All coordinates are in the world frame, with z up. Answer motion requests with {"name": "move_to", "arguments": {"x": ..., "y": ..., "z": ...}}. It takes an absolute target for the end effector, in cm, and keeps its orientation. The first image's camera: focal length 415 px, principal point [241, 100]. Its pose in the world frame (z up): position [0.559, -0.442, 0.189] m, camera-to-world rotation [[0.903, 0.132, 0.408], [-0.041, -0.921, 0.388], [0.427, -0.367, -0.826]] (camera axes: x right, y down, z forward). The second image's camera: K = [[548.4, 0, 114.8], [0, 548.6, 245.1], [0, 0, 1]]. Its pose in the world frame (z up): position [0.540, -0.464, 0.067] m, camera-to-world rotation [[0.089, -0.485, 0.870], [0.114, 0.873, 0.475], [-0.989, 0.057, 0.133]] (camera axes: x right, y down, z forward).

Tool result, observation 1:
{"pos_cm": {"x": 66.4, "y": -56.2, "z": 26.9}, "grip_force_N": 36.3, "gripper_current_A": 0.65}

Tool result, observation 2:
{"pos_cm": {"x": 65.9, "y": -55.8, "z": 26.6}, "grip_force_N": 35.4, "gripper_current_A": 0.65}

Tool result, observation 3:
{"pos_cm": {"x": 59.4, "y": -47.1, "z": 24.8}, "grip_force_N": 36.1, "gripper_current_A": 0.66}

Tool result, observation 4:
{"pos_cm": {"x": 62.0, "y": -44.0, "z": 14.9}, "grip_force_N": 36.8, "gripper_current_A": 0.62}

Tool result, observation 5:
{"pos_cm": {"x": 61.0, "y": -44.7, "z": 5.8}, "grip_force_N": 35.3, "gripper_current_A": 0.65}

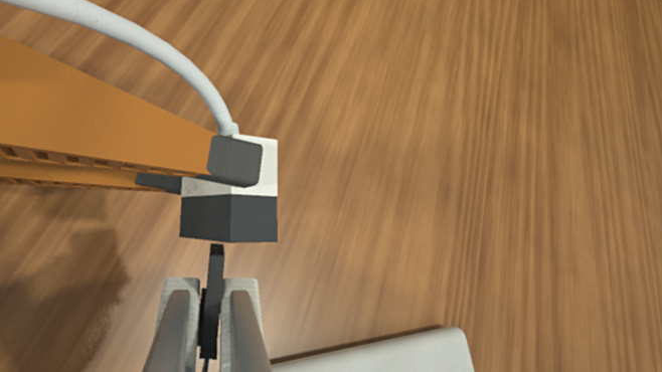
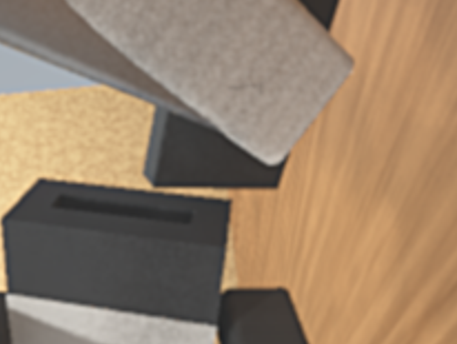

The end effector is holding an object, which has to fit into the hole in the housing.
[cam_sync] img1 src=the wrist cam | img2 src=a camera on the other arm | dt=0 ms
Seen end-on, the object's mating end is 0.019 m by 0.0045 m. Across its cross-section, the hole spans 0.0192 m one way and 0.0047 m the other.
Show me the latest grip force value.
35.3 N
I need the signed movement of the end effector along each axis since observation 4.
{"x": -1.0, "y": -0.7, "z": -9.1}
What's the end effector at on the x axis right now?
61.0 cm
